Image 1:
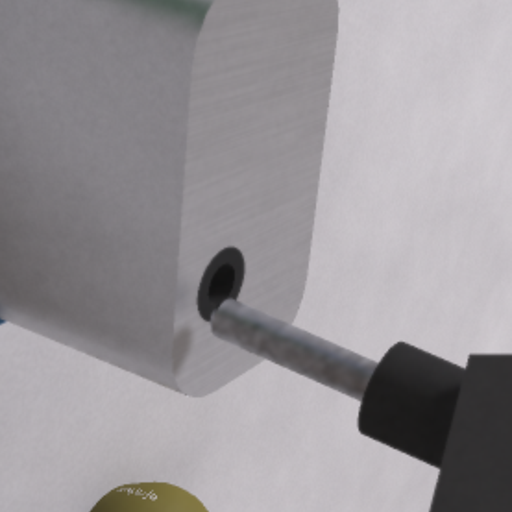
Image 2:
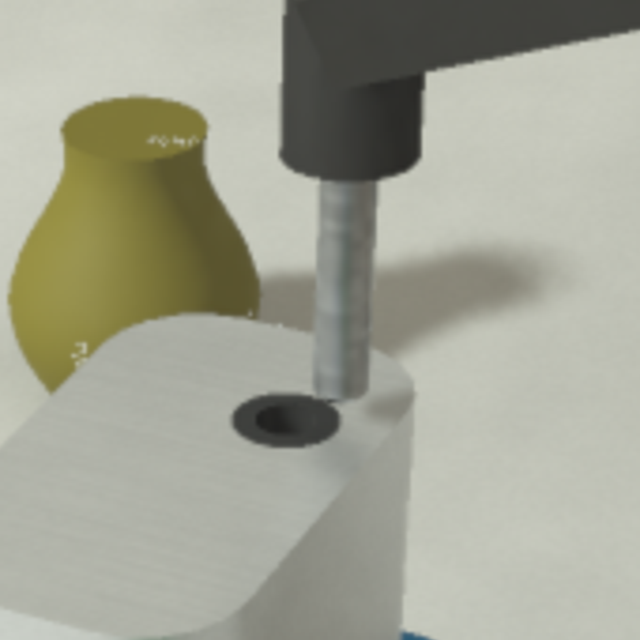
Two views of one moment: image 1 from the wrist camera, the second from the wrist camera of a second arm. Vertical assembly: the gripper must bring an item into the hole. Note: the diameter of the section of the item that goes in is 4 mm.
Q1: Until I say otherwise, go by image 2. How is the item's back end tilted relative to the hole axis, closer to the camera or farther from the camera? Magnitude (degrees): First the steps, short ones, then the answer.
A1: If it were straight, the item would be seen about 60° from end-on
It's seen about 64° from end-on
Its back end leans 64 - 60 = 4° farther from the camera, so its leading end points closer to the camera
=> farther, 4°
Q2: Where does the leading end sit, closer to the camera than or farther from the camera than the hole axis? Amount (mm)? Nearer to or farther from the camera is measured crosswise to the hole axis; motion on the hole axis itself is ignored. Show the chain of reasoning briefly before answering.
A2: Image 2: leading end at (340, 395), hole at (285, 420)
Image 1: leading end at (218, 315), hole at (221, 284)
Let g be the gap along the axis, d the offset away from image 2's camera, and s the offset to the right in image 2
s ≈ 3.7 mm
In image 2 it looks 1.8 mm out along the axis: 0.86 g + 0.5 d = 1.8
In image 1 it looks 2.9 mm across the axis (down is positive): 0.61 d + 0.79 s = 2.9
Solving: g = 2.1 mm, d = 0.0 mm
=> 0.0 mm
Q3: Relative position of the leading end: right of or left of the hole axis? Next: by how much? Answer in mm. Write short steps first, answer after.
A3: Leading end at (340, 395), hole at (285, 420)
Gap along the axis ≈ 2.2 mm
Pushed straight in, it lands at (338, 422)
Its miss has a component of 53.0 px right
Scale that way ≈ 14.19 px/mm
Offset = 53.0 / 14.19 = 3.7 mm
=> right, 3.7 mm
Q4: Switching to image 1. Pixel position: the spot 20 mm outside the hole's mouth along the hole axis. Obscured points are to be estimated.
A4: (400, 354)
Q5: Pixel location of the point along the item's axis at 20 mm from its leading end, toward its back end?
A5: (402, 396)
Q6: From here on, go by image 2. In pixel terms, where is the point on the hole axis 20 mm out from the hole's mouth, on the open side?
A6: (294, 164)
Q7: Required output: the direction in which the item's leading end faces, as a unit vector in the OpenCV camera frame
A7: [0.06, 0.84, 0.54]
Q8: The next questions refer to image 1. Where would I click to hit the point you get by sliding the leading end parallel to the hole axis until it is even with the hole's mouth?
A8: (198, 307)
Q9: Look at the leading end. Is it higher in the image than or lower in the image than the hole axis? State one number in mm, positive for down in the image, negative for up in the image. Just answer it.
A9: 2.9
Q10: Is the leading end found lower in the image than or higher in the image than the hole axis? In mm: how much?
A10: lower, 2.9 mm
